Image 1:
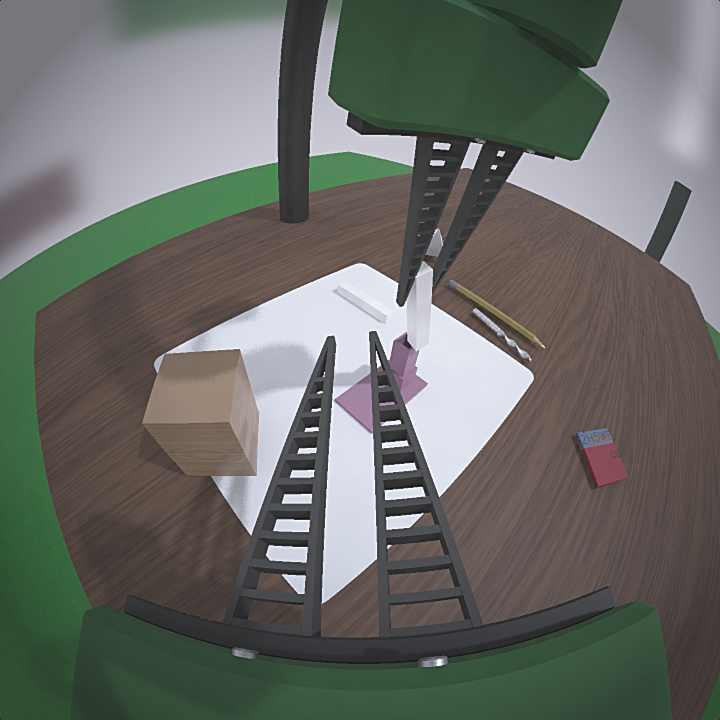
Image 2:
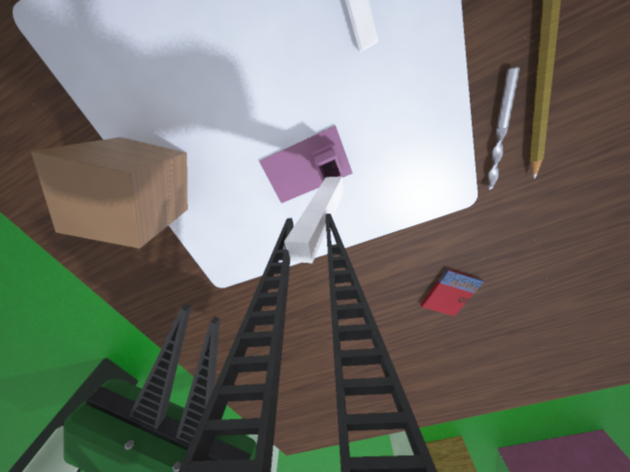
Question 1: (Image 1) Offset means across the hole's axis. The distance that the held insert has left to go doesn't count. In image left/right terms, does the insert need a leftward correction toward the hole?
Yes
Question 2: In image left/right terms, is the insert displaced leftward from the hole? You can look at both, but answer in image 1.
No
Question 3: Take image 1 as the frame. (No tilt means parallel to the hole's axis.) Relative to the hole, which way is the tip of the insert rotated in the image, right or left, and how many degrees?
Right, 8 degrees
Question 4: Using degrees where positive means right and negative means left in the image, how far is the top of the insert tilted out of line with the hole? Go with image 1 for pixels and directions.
-8°
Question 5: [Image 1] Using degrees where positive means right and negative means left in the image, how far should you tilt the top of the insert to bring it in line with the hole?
8°
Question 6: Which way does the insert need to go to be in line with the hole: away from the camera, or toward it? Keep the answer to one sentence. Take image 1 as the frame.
It needs to go away from the camera.
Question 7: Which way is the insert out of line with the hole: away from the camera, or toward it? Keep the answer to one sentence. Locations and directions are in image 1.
It is out of line toward the camera.
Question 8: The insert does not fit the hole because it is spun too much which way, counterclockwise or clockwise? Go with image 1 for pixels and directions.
clockwise
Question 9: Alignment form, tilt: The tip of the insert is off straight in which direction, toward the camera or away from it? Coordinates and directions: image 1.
The tip is off straight by 16° away from the camera.
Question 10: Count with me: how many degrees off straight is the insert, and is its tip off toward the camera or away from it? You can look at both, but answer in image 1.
16 degrees, away from the camera.
